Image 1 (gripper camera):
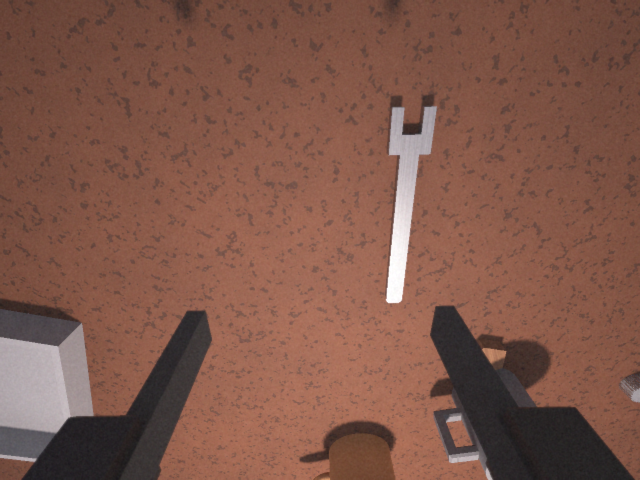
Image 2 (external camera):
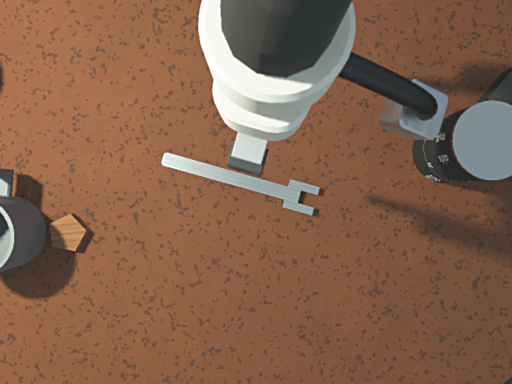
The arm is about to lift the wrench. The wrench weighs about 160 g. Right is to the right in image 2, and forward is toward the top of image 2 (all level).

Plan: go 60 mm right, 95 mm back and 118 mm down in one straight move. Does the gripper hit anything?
No
